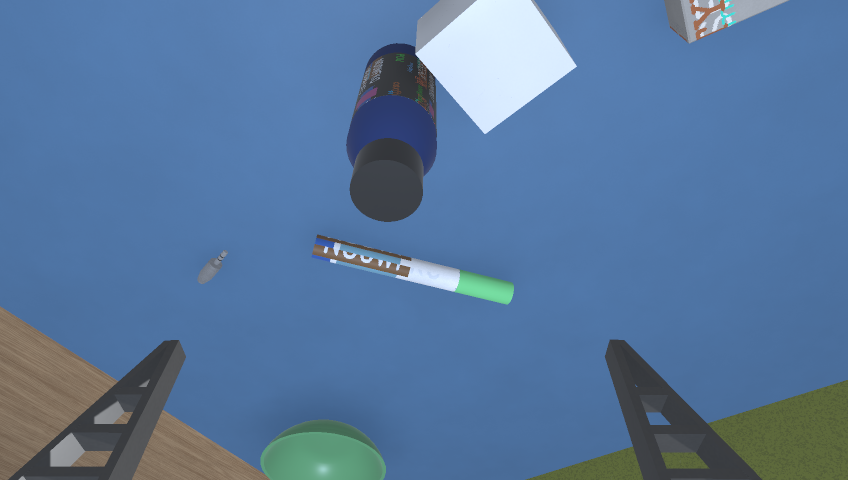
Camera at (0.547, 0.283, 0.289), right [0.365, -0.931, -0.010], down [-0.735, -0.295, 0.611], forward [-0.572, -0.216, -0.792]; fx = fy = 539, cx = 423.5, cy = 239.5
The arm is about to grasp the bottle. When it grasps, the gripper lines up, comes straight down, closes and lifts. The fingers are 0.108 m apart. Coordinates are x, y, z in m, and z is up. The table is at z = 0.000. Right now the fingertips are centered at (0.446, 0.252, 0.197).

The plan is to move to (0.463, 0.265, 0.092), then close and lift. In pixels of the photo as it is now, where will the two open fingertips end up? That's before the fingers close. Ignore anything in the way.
(254, 103) and (533, 101)

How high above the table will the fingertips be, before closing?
0.092 m

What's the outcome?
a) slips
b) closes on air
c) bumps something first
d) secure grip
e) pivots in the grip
b

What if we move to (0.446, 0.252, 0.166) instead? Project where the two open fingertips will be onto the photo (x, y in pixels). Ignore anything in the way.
(220, 269) and (580, 268)

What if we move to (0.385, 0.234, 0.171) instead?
(243, 409) and (538, 410)
